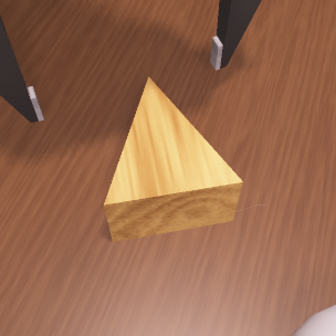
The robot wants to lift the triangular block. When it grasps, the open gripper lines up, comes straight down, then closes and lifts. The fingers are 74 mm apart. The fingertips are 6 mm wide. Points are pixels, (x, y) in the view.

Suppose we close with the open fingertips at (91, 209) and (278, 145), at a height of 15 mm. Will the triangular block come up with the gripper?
Yes.
